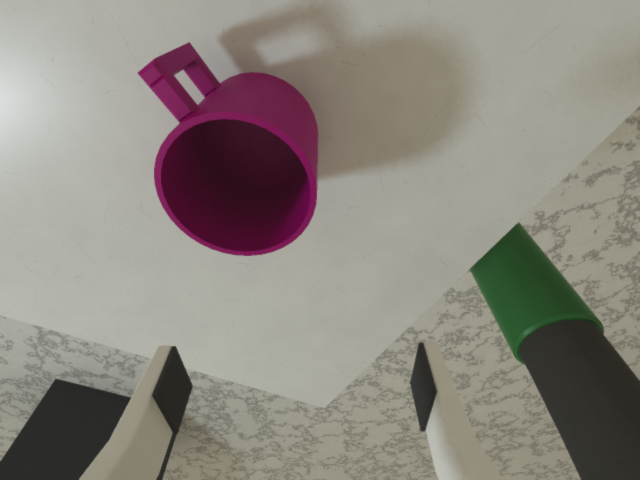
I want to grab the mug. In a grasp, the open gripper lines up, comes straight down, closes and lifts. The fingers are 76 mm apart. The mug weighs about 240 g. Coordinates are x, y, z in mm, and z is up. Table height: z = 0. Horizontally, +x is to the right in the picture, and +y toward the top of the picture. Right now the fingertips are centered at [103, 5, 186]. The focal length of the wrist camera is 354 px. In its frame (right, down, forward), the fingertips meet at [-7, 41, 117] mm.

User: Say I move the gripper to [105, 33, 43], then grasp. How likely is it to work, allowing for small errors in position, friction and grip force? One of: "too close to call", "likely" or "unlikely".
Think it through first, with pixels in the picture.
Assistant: Open fingertips: [251, 134] and [375, 130]
Their height above the table: 43 mm
Way in: clear.
The fingers overlap it by 45 mm from their tips.
Width at the pads: 10 mm
Once gripped, the pads press on it about 5° from head-on.
Weight: about 240 g
Center of mass: [246, 148], 42 mm horizontally from the middle of where it's gripped
The pads can hold that.
Answer: likely
